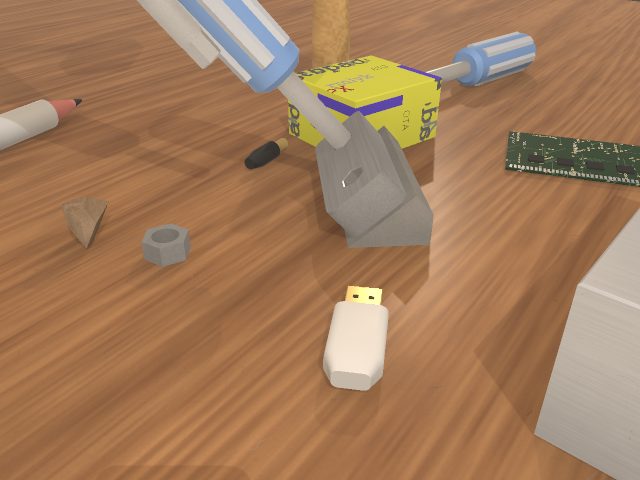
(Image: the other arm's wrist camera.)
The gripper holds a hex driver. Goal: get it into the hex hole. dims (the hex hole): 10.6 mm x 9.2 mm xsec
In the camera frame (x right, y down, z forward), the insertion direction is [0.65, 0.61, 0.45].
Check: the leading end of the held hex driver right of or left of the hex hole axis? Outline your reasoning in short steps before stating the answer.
Tip at [212, 60], hex hole at [352, 176]
Gap along the axis ≈ 69.2 mm
Pushed straight in, it lands at [337, 187]
Its miss has a component of 18.4 px left
Scale that way ≈ 2.49 px/mm
Offset = 18.4 / 2.49 = 7.4 mm
Final answer: Left
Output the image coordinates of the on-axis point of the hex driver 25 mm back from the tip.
[159, 3]
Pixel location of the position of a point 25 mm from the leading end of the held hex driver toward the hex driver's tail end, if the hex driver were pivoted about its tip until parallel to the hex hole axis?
[157, 4]
